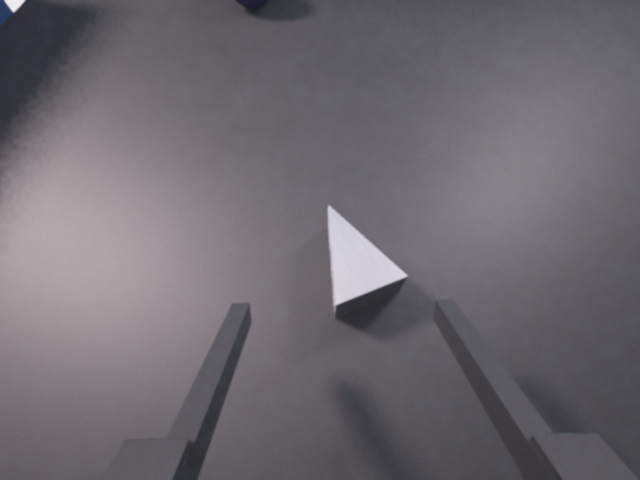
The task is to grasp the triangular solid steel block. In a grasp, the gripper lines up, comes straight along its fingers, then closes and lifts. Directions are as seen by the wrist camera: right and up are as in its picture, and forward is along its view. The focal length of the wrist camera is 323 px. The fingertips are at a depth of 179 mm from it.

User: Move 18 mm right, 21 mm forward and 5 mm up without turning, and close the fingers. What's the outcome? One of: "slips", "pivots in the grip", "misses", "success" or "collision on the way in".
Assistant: misses
